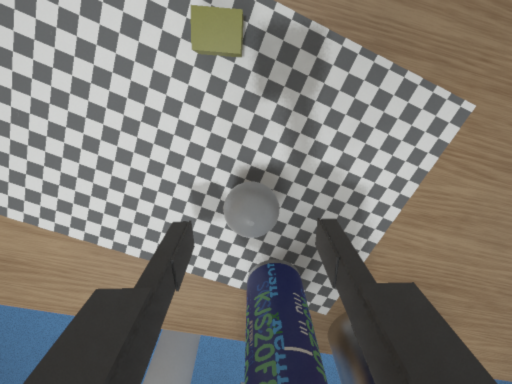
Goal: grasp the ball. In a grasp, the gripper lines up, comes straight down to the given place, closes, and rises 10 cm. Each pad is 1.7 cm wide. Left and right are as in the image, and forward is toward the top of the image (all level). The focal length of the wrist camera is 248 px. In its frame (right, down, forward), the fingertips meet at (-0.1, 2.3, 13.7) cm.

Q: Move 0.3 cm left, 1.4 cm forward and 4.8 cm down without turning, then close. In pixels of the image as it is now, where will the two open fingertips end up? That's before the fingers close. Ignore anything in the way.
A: (202, 179) and (297, 178)

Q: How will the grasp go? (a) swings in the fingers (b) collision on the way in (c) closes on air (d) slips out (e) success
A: d

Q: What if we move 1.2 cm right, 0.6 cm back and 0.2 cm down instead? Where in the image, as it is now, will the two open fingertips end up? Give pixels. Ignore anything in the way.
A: (215, 240) and (334, 238)

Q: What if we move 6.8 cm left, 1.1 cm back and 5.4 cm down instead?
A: (120, 208) and (209, 206)

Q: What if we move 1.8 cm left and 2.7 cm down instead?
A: (174, 211) and (278, 209)

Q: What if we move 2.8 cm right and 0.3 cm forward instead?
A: (243, 229) and (366, 226)

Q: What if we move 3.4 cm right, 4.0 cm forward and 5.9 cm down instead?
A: (254, 140) and (349, 138)
